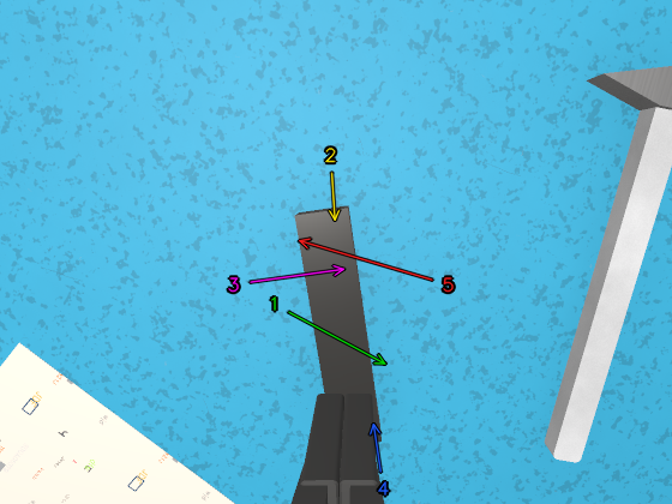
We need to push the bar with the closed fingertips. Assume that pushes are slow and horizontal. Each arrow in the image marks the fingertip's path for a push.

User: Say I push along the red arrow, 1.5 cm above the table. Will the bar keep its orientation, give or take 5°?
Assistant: No.
